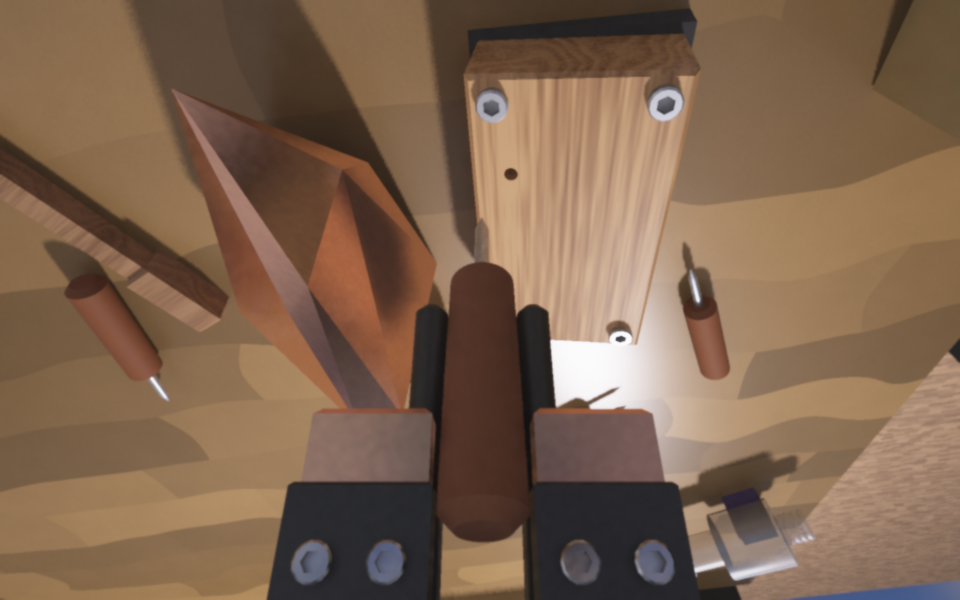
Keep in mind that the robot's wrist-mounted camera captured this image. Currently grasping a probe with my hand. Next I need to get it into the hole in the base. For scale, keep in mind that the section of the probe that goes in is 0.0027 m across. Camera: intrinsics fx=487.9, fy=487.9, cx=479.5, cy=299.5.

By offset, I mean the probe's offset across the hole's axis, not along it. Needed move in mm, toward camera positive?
2 mm

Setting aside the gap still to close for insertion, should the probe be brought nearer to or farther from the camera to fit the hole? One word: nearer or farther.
nearer

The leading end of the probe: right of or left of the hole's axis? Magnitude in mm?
left, 4 mm

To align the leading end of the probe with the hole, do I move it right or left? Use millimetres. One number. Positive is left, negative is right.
-4
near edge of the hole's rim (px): (512, 168)
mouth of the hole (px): (510, 174)
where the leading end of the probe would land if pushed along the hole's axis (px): (491, 177)
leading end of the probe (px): (481, 218)
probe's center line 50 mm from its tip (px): (482, 448)
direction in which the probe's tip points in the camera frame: [0.00, -0.71, 0.70]
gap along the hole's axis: 16 mm
